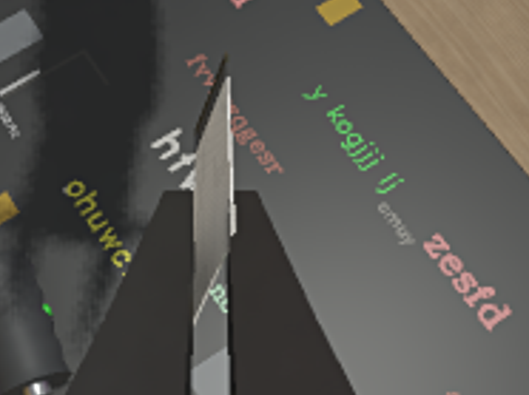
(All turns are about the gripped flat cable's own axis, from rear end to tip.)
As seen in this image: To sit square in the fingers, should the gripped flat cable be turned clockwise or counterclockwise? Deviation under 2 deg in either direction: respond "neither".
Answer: Counterclockwise
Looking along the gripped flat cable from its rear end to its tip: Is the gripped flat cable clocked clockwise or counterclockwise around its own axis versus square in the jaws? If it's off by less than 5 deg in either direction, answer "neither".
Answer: Clockwise
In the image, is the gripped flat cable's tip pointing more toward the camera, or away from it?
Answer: Away
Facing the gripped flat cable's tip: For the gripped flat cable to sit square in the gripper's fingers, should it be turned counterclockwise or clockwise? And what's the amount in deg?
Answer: Clockwise, 20 deg
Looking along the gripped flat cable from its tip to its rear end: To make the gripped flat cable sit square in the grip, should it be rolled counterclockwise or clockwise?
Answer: Clockwise
